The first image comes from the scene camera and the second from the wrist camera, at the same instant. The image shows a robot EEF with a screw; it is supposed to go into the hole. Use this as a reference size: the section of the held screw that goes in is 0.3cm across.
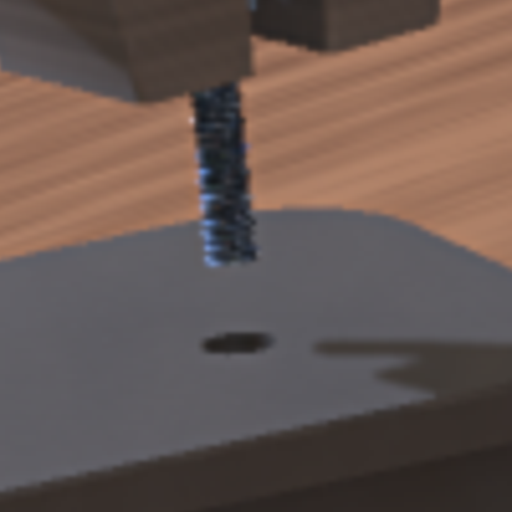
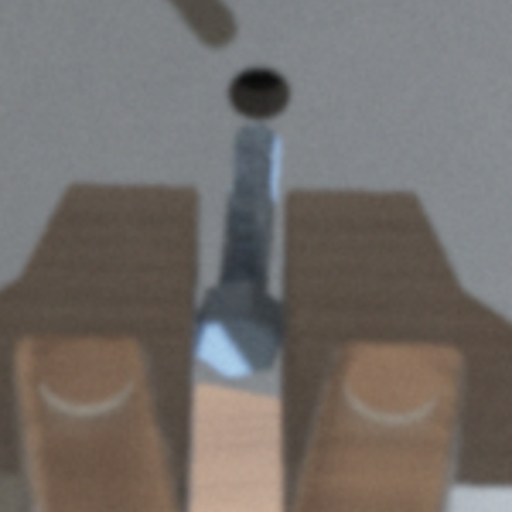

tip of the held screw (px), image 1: (232, 261)
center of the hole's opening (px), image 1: (239, 343)
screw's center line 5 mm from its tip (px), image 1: (223, 172)
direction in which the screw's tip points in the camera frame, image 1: [0.13, 0.98, 0.16]
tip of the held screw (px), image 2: (257, 140)
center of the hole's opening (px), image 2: (259, 93)
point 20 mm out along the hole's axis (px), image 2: (257, 304)
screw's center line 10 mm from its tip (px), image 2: (245, 260)
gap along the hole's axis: 4.7 mm
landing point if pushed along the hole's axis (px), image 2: (257, 95)
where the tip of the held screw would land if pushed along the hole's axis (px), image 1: (238, 342)

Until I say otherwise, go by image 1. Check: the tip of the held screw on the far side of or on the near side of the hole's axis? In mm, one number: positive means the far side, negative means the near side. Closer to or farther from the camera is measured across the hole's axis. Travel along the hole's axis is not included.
0.2

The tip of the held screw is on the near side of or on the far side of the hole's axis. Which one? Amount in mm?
0.2 mm to the far side

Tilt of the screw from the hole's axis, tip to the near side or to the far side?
near side

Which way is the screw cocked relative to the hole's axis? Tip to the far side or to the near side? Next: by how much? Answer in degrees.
8° to the near side
